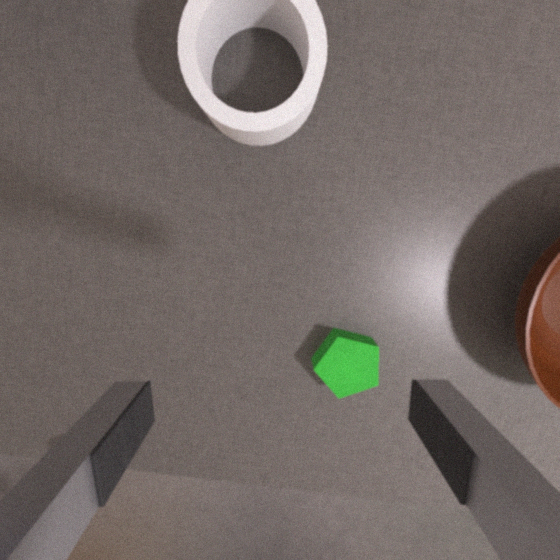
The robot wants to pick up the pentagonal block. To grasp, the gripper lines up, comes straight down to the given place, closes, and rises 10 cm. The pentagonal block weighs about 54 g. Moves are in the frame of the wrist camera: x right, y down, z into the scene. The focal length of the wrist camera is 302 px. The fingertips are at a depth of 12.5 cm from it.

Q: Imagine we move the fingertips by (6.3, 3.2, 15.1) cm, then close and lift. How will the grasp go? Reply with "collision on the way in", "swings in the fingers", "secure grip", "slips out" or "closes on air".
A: closes on air
